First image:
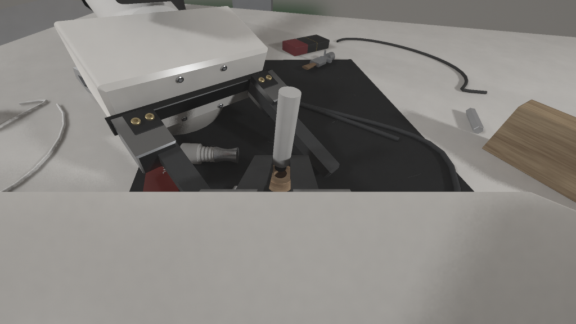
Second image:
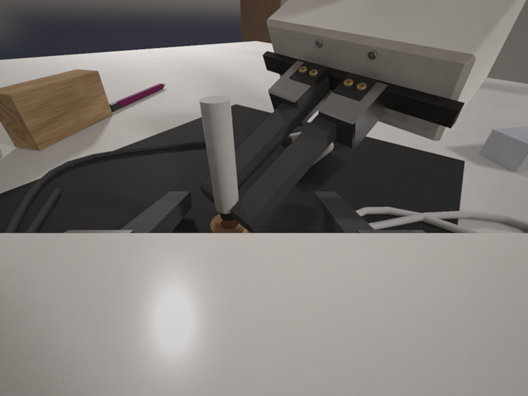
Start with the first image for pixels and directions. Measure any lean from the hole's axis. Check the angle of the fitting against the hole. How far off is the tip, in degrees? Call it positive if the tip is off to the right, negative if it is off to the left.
-3°
